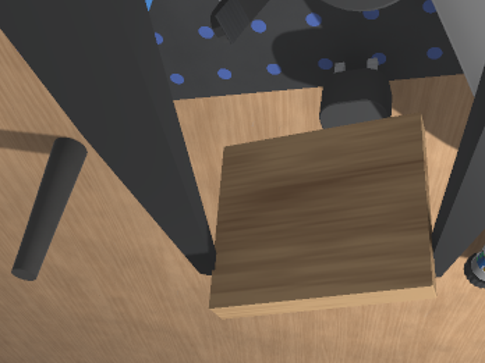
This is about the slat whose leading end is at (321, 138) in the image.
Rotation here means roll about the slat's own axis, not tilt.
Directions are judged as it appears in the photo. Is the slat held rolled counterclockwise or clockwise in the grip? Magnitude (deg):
counterclockwise, 16.7°

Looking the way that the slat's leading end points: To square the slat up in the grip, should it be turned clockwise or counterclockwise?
clockwise

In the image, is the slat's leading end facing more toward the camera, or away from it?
away
